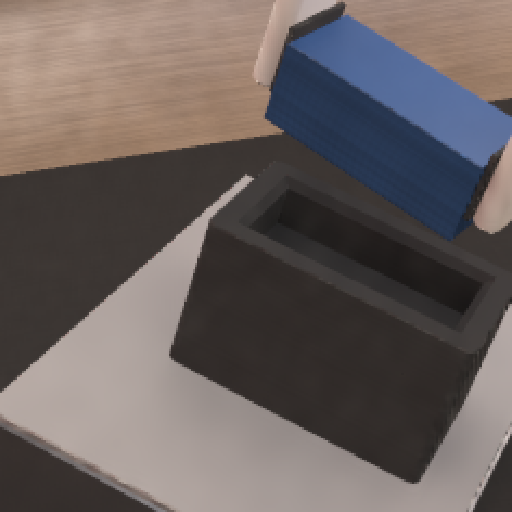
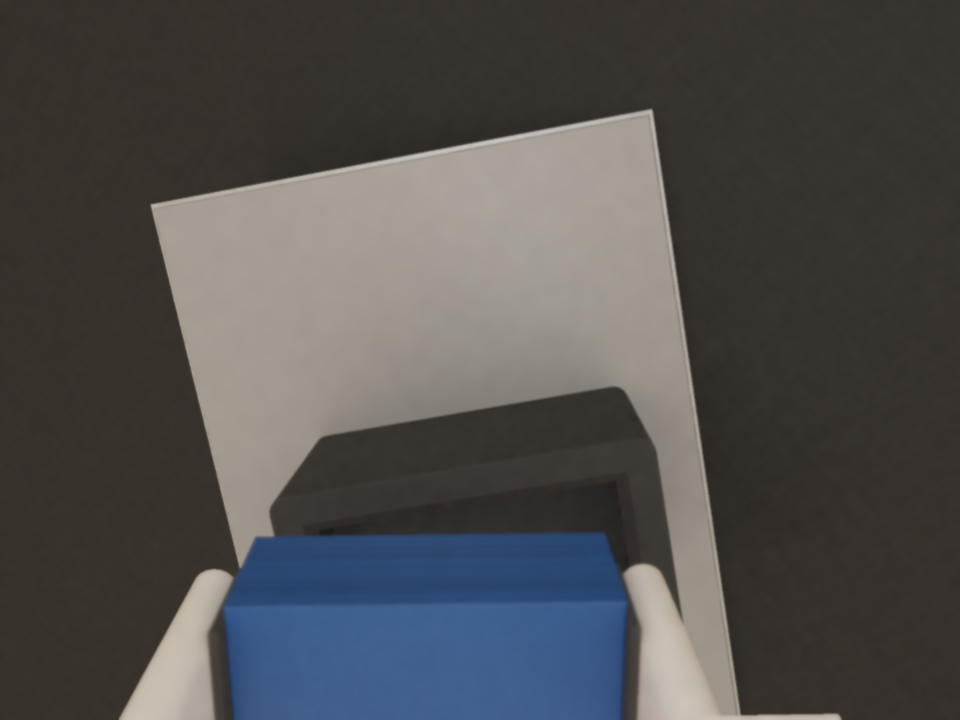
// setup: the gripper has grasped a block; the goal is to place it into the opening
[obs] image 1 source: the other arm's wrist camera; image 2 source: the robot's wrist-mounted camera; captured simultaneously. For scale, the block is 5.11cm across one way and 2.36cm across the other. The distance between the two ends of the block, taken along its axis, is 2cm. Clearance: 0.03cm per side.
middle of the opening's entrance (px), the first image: (369, 250)
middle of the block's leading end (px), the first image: (382, 160)
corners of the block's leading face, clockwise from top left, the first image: (263, 118), (321, 86), (499, 202), (449, 242)
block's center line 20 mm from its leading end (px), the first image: (411, 87)
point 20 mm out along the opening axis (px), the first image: (397, 177)
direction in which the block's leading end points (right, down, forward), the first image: [-0.29, 0.73, 0.61]
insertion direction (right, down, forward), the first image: [-0.29, 0.79, 0.54]
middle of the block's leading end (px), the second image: (431, 605)
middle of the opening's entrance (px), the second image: (478, 576)
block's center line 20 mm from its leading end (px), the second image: (427, 685)
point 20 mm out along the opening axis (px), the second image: (473, 631)
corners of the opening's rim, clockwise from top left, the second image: (316, 534), (617, 484), (639, 618), (345, 663)
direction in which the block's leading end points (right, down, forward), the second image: [-0.02, -0.27, 0.96]
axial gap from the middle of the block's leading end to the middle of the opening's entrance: 20 mm
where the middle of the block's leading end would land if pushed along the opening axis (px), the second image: (441, 554)
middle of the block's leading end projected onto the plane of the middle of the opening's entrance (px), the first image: (355, 230)

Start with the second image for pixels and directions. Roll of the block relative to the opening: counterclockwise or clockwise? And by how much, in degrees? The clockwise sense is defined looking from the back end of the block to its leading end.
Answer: clockwise, 10 deg

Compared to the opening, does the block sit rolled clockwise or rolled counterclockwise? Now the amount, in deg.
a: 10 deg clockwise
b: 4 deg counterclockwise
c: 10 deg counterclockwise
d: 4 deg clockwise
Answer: a

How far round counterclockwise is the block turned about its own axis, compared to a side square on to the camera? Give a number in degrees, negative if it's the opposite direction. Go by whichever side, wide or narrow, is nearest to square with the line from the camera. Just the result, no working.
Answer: 4

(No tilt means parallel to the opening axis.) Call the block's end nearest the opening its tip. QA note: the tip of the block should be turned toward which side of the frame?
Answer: Right

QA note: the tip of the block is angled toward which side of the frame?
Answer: Left

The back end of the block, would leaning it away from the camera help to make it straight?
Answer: No

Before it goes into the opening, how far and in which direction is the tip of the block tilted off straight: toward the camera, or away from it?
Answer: 4° toward the camera

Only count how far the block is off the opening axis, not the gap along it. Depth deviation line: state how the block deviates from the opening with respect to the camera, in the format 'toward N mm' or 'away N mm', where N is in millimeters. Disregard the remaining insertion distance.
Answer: toward 3 mm

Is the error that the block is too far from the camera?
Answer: No

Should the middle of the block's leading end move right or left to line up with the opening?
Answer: right

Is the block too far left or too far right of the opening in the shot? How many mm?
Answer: Left, 7 mm

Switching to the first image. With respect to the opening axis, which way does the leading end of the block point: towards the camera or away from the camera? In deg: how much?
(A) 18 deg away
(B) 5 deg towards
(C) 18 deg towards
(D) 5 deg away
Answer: D

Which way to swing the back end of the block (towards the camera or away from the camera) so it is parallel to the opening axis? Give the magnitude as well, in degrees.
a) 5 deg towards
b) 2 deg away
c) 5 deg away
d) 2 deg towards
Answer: c
